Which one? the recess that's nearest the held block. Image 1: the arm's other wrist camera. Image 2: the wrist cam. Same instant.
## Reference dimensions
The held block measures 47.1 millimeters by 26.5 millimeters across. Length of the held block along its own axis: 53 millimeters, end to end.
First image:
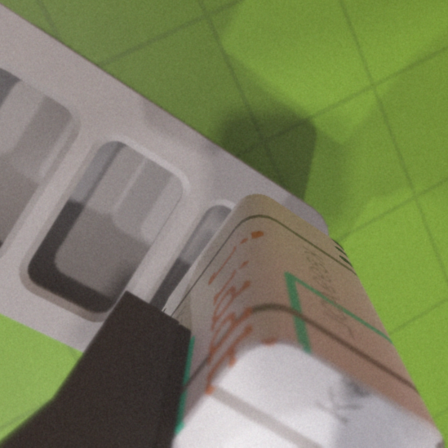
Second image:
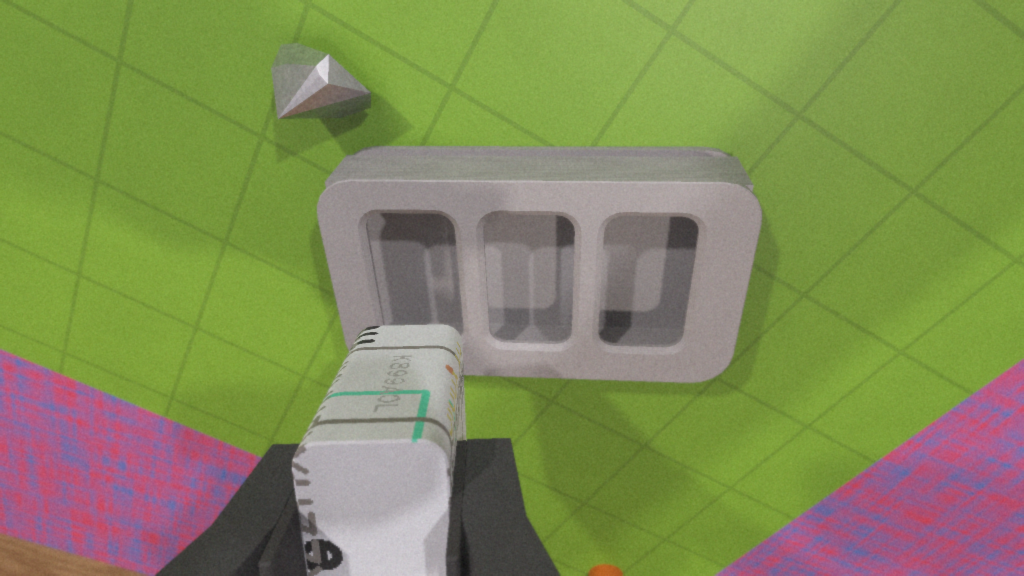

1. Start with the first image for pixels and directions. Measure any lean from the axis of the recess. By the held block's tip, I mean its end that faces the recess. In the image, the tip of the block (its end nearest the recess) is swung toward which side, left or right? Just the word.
right
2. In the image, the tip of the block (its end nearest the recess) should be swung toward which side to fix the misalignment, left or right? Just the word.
left
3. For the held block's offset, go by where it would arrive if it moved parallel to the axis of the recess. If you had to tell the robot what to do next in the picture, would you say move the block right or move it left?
I'd say move it right.
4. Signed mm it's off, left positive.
3 mm
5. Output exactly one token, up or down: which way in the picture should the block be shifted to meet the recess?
down
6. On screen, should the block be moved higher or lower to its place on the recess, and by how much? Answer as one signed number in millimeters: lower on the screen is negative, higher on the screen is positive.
-11 mm
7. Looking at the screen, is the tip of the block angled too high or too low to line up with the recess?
Too high
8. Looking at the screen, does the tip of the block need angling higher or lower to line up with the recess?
Lower
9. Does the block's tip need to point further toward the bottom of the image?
Yes
